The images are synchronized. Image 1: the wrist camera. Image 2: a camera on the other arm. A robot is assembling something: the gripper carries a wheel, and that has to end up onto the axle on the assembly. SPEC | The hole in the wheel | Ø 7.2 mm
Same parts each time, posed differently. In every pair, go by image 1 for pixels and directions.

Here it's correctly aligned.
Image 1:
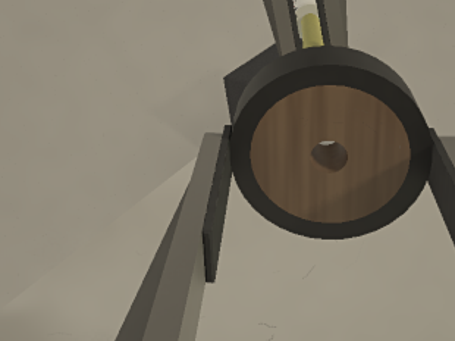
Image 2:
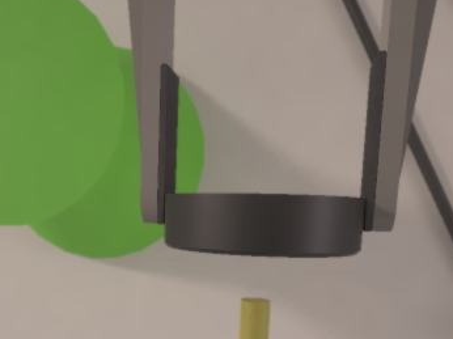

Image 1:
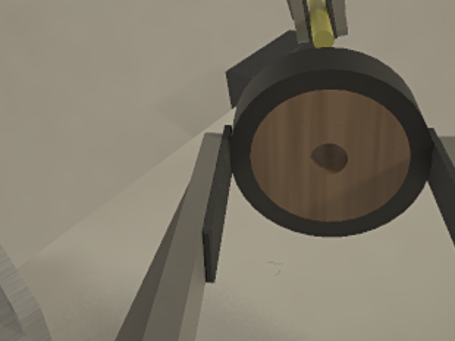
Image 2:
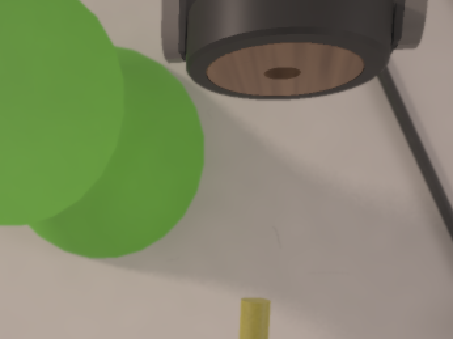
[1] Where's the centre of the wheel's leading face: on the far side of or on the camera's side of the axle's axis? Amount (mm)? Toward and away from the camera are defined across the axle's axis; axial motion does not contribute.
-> 2.3 mm to the far side

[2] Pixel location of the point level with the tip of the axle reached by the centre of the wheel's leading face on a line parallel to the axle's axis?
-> [314, 49]
